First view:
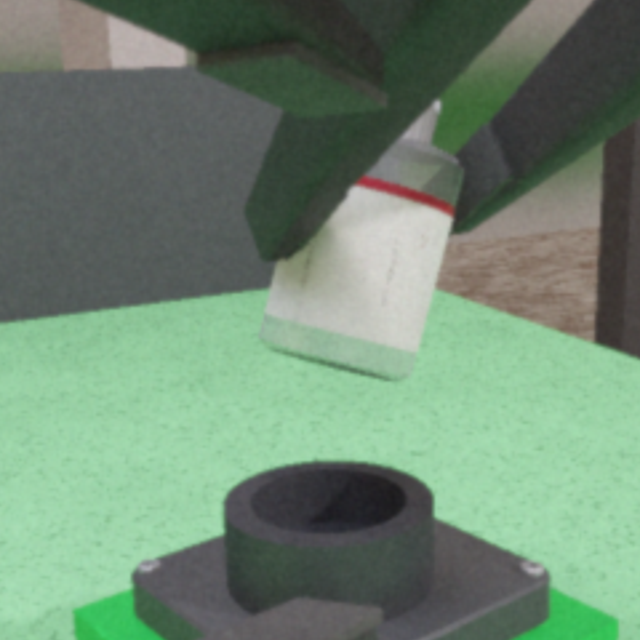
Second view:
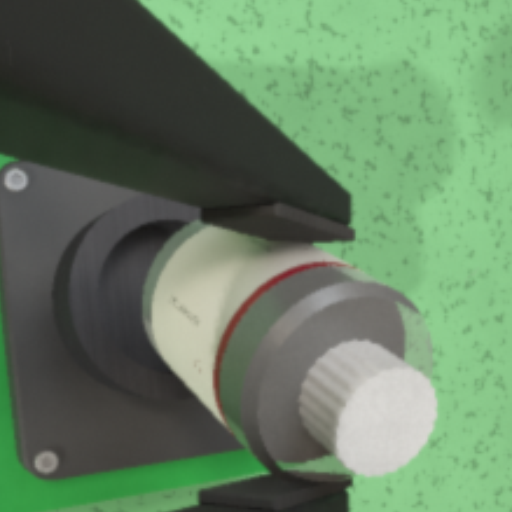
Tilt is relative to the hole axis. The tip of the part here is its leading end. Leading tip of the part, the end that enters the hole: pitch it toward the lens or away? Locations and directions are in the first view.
Away
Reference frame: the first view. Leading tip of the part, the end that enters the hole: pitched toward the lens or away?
Toward the lens
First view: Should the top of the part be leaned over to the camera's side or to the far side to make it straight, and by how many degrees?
To the camera's side, 13.9 degrees.
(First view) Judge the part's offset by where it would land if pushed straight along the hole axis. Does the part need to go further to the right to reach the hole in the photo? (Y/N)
N
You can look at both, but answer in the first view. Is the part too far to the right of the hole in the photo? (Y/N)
Y
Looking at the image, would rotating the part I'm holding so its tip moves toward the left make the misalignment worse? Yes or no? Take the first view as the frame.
Yes
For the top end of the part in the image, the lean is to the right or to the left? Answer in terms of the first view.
right
